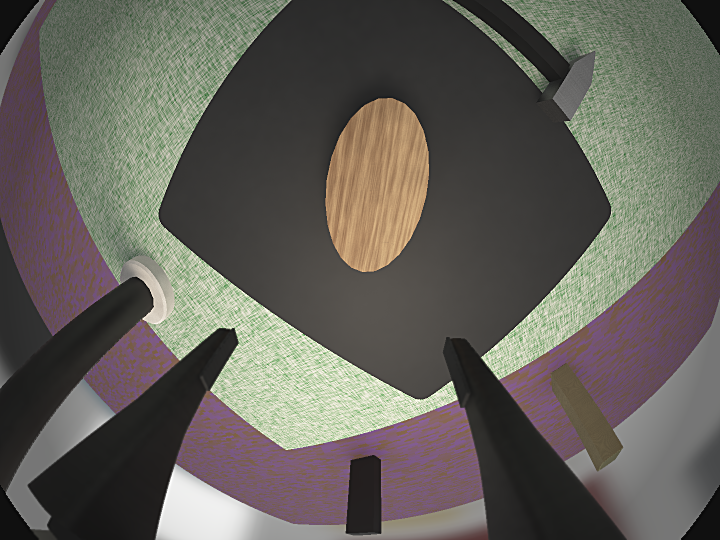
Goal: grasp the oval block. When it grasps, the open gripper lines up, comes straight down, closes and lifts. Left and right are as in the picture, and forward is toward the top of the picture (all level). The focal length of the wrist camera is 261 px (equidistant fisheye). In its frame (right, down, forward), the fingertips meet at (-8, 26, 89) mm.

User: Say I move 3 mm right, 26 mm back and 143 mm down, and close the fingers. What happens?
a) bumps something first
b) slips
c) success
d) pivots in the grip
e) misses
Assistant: b

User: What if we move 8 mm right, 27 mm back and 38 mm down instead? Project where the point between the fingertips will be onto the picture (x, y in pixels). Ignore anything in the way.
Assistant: (361, 338)

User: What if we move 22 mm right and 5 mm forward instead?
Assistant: (400, 334)

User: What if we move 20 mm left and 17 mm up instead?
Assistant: (268, 373)
